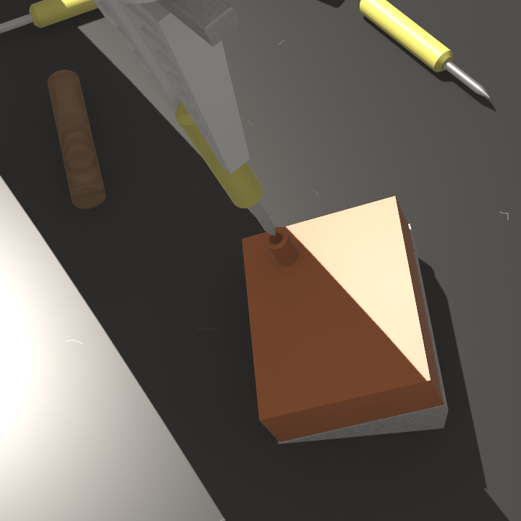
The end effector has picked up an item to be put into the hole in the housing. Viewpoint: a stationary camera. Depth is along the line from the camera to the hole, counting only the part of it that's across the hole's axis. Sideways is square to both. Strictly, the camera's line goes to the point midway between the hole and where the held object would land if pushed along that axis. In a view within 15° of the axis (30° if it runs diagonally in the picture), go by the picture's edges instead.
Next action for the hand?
It's lined up and straight, so slide it straight in.
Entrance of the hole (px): [275, 237]
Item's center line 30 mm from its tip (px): [243, 187]
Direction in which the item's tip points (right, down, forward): [0.34, 0.48, 0.81]
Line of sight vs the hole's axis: 36.9°
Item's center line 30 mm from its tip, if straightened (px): [243, 187]
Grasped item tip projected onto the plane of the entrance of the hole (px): [275, 237]
